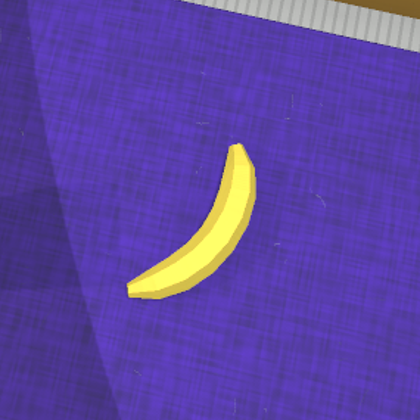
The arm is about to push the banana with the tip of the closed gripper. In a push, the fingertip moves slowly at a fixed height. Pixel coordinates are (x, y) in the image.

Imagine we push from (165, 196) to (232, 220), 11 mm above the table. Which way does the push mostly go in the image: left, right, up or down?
right

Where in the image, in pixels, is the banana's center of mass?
(209, 233)

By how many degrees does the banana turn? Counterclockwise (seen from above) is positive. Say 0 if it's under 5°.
-24
